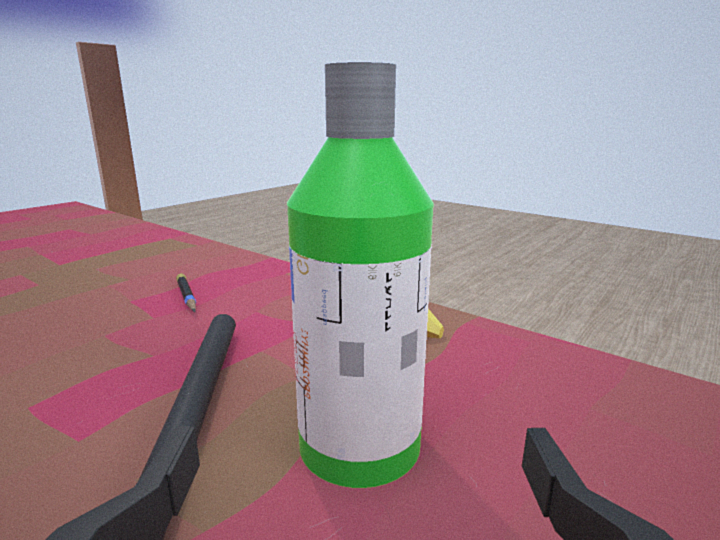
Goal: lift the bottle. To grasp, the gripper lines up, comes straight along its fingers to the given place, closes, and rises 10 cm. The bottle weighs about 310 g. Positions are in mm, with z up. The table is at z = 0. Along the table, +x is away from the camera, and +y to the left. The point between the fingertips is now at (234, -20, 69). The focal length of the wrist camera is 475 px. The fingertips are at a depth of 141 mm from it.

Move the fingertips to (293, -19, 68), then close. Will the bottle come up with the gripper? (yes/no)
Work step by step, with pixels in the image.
Open fingertips: (241, 350) and (474, 351)
Their height above the table: 68 mm
Way in: clear.
The fingers overlap it by 4 mm from their tips.
They only catch its edge, so the first finger pushes it aside.
Answer: no
